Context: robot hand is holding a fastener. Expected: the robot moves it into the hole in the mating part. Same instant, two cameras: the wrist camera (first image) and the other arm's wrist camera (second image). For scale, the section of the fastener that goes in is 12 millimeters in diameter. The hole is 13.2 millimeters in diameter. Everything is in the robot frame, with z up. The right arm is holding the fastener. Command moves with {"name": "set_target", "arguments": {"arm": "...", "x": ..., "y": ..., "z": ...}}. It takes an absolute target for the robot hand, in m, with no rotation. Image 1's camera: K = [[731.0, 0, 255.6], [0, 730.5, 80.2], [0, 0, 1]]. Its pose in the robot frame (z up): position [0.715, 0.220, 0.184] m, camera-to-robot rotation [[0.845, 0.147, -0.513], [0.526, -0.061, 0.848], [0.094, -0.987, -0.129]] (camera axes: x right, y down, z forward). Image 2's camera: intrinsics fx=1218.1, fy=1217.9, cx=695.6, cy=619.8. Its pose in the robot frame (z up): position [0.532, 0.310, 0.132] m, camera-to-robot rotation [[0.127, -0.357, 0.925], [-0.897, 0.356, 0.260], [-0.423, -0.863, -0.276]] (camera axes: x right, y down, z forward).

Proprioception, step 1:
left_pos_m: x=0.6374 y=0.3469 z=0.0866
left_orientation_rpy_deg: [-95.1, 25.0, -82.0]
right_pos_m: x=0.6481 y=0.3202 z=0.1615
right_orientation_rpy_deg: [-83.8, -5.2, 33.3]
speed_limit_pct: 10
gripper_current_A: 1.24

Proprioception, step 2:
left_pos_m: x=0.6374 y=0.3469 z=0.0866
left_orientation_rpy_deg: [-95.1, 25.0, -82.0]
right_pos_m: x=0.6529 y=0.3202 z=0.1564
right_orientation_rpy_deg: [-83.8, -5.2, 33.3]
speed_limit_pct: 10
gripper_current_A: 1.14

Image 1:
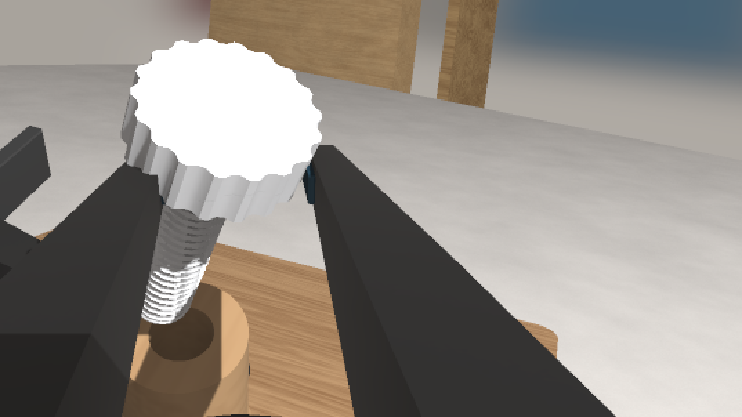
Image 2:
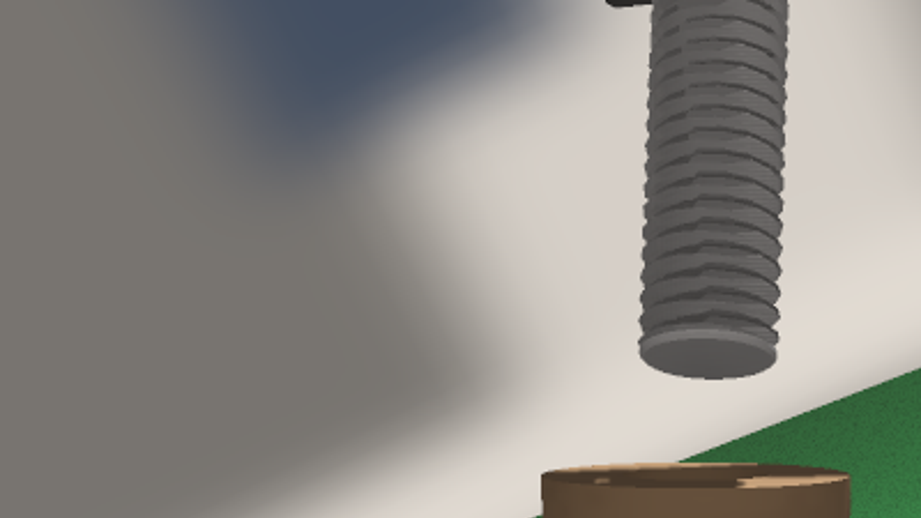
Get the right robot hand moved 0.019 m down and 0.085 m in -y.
{"name": "set_target", "arguments": {"arm": "right", "x": 0.6529, "y": 0.2352, "z": 0.1374}}
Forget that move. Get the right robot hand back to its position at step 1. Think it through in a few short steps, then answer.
Now at x=0.6529 y=0.3202 z=0.1564
Move by x=-0.0048 y=0.0000 z=0.0051
x: 0.6529 - 0.0048 = 0.6481
y: 0.3202 + 0.0000 = 0.3202
z: 0.1564 + 0.0051 = 0.1615
Answer: {"name": "set_target", "arguments": {"arm": "right", "x": 0.6481, "y": 0.3202, "z": 0.1615}}
